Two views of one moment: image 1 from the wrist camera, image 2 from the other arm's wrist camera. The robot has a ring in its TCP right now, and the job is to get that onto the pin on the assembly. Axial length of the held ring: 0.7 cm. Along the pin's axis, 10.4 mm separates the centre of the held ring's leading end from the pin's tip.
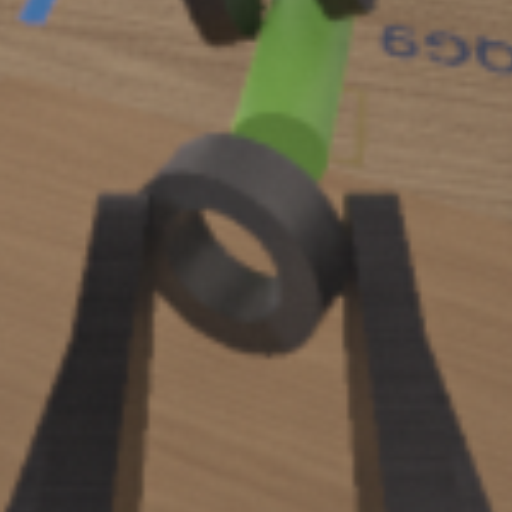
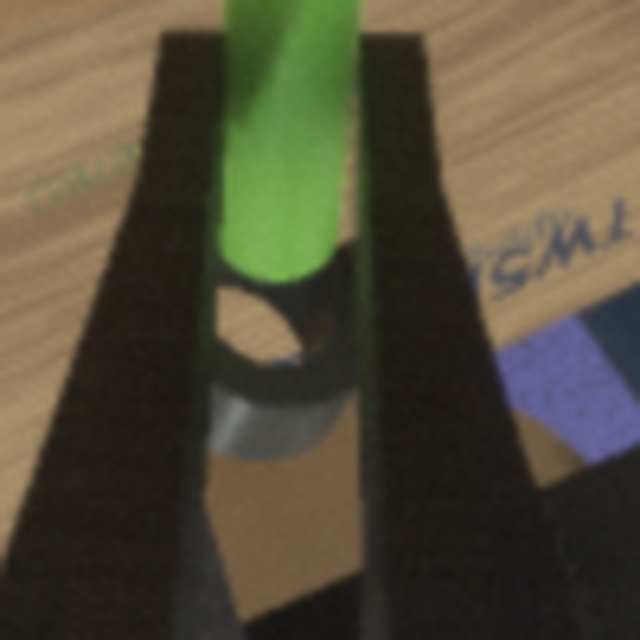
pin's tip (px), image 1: [277, 153]
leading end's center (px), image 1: [256, 222]
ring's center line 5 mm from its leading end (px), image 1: [230, 254]
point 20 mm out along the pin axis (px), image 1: [243, 293]
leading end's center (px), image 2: [264, 299]
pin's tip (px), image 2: [276, 223]
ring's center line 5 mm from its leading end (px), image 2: [244, 336]
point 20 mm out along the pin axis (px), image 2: [265, 364]
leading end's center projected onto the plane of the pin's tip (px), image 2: [270, 223]
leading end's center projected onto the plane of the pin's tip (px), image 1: [273, 154]
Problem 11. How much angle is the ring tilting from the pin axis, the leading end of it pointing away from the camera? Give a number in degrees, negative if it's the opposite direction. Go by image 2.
7
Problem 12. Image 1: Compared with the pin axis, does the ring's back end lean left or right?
left
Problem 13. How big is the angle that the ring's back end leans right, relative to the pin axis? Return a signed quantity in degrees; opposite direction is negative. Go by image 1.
-20
